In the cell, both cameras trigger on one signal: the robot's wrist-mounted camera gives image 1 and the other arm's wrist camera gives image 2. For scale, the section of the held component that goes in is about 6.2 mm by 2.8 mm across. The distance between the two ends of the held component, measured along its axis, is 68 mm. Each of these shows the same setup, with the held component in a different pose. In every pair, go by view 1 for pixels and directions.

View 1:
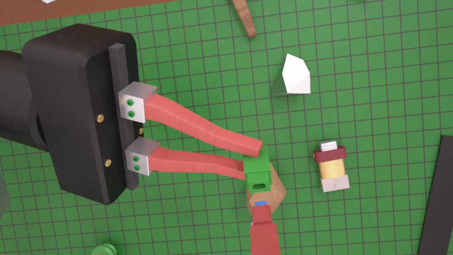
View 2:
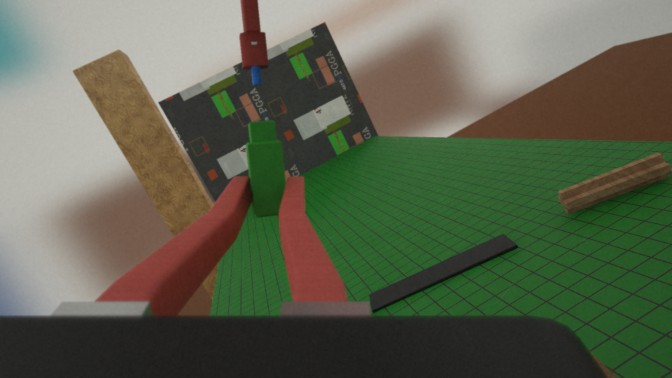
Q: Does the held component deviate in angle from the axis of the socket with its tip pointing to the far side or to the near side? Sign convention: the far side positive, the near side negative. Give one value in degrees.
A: 0

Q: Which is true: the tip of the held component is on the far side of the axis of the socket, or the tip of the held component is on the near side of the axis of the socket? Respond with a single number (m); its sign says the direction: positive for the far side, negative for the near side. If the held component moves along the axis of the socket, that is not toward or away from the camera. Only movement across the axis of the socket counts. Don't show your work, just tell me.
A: 0.0000

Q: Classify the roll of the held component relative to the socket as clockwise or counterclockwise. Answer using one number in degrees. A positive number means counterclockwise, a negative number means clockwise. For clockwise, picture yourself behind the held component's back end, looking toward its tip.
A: 0
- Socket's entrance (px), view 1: (259, 186)
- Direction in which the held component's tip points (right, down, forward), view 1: [0.03, -0.49, 0.87]
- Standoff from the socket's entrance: 0.0124 m

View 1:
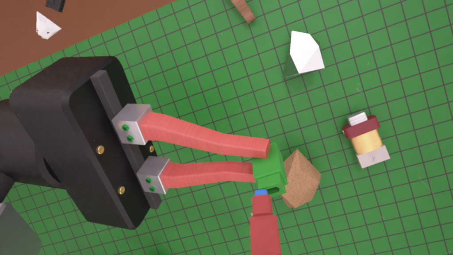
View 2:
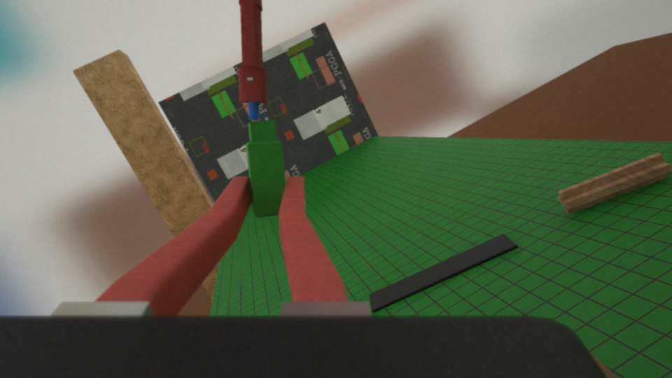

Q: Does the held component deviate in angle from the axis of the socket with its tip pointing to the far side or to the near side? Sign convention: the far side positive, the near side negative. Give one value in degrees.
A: -4

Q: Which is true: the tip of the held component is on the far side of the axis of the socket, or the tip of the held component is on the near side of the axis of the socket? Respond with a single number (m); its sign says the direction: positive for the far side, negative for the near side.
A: -0.0011

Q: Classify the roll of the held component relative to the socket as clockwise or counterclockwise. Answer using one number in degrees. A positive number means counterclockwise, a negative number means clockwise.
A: -14
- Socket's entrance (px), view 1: (272, 191)
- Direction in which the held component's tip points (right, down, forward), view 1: [0.02, -0.59, 0.81]
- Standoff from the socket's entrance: 0.0006 m

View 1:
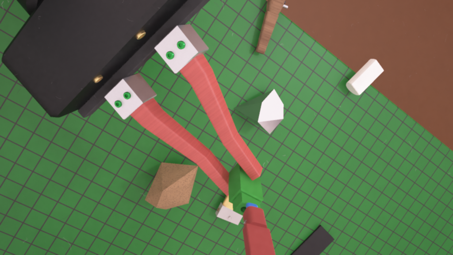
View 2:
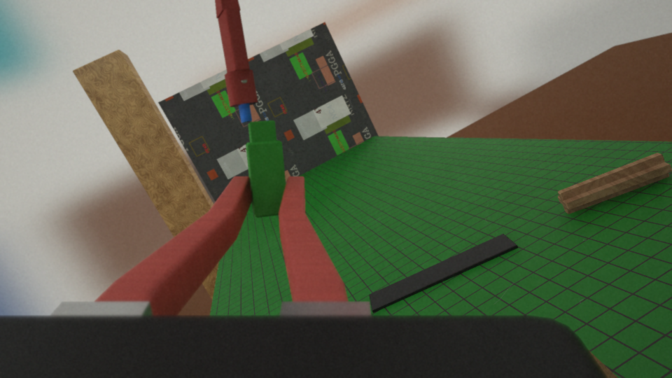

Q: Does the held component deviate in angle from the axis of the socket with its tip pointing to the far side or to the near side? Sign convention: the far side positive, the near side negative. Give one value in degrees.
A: 2

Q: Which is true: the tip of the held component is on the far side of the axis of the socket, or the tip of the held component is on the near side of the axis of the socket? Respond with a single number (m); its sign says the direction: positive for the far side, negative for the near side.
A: -0.0040

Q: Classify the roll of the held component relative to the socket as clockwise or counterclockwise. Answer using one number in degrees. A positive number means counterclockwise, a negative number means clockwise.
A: 13
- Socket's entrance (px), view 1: (246, 211)
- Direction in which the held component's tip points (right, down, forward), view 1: [-0.06, -0.47, 0.88]
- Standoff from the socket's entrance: 0.0003 m
